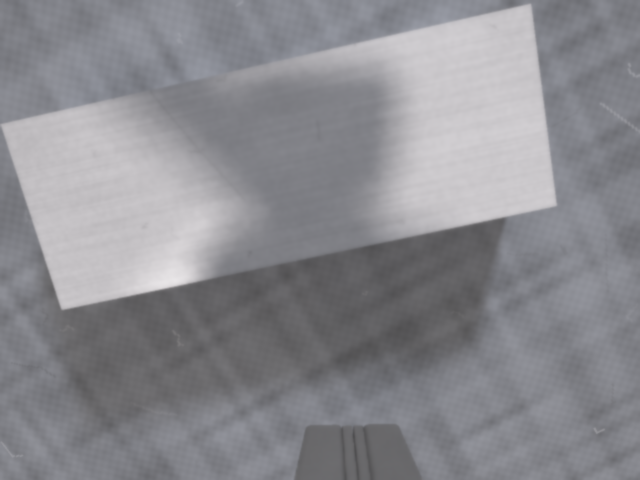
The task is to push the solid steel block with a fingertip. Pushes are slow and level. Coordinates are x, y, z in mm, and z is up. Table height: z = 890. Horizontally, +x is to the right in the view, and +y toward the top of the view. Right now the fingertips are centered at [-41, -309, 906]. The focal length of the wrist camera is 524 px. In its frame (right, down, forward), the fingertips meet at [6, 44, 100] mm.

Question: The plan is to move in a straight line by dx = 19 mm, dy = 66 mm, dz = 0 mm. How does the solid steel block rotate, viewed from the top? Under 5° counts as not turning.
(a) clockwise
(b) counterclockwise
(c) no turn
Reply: b
